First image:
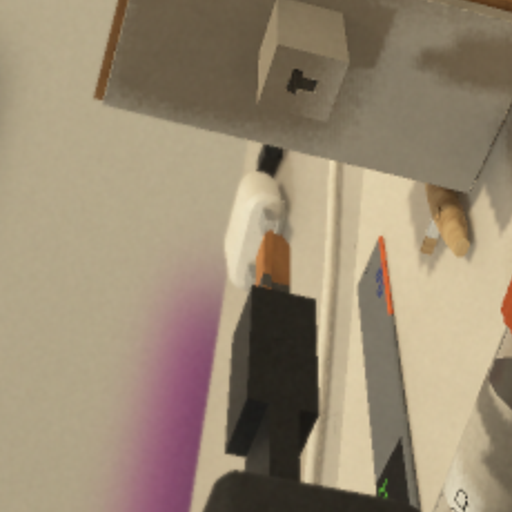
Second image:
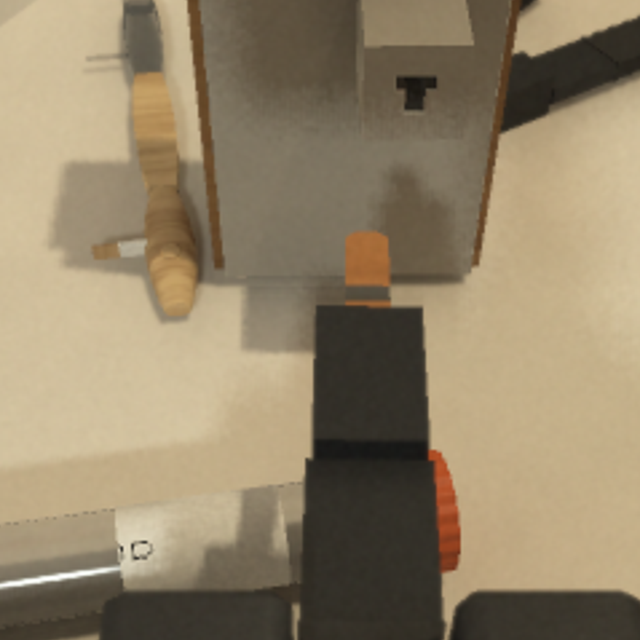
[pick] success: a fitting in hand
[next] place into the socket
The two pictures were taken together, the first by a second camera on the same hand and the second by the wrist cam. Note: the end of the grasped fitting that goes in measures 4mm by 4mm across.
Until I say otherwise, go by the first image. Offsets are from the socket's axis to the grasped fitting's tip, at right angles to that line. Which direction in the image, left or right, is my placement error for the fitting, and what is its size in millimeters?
Left, 5 mm

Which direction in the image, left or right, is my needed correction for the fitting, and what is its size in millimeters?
Right, 5 mm

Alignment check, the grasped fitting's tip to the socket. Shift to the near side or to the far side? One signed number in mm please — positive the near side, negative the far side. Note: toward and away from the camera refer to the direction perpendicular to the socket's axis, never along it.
+6

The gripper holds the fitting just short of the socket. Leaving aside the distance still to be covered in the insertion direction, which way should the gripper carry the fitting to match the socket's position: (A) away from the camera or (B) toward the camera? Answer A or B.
B

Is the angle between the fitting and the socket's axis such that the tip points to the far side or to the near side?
near side

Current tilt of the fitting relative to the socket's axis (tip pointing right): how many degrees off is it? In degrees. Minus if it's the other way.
+0.6
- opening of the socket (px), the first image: (302, 83)
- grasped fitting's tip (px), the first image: (274, 235)
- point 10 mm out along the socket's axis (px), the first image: (304, 120)
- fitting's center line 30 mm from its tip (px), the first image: (271, 447)
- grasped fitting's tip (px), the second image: (366, 238)
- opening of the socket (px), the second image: (415, 94)
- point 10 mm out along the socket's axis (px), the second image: (421, 147)
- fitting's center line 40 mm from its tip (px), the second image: (370, 594)
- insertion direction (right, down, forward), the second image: [-0.02, -0.80, 0.60]
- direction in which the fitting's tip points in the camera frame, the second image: [0.02, -0.80, 0.60]
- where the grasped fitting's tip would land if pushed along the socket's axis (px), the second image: (355, 74)
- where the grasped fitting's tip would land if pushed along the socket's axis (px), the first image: (275, 114)
